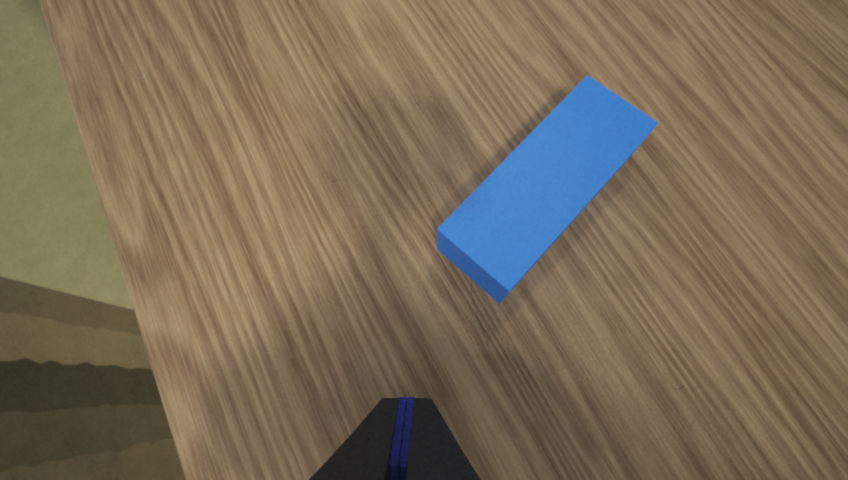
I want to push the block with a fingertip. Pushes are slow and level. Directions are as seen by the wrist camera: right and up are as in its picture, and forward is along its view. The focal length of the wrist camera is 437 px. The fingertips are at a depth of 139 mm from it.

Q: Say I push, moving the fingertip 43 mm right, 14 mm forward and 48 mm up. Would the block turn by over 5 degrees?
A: Yes.

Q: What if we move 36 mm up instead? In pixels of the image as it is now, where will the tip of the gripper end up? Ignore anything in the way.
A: (407, 297)

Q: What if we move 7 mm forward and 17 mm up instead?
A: (408, 350)
